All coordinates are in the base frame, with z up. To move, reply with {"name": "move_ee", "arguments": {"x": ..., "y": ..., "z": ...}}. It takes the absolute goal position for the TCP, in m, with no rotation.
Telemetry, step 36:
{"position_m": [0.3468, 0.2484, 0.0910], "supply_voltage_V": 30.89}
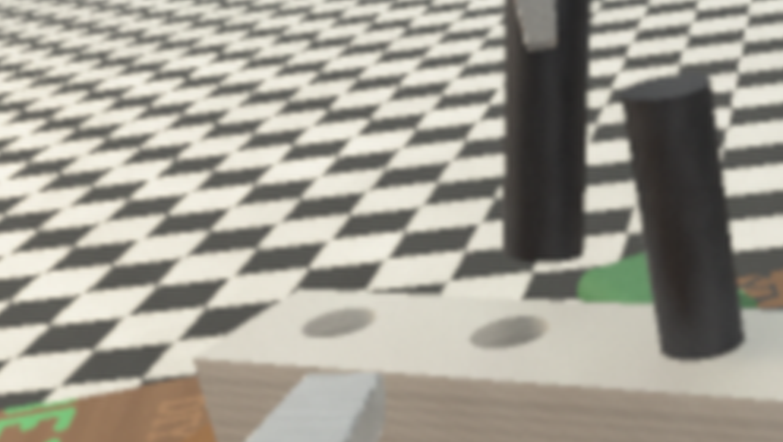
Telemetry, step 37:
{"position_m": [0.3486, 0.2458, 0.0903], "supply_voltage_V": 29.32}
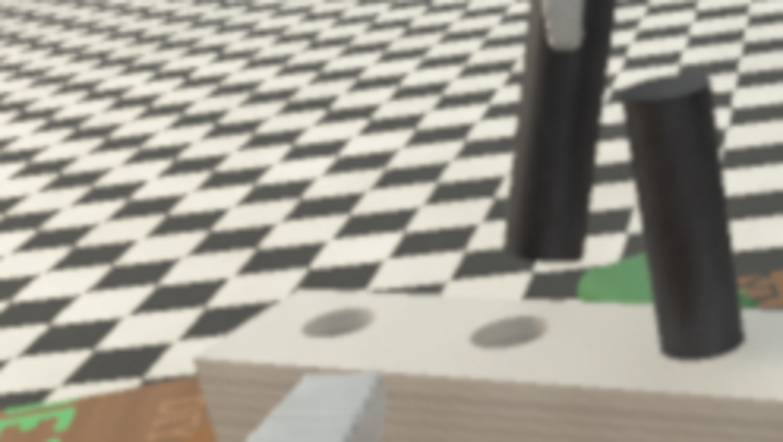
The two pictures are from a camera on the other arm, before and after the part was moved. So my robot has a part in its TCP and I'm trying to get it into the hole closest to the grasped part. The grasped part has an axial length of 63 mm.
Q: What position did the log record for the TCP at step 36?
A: [0.3468, 0.2484, 0.0910]

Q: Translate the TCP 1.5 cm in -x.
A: {"name": "move_ee", "arguments": {"x": 0.3336, "y": 0.2458, "z": 0.0903}}
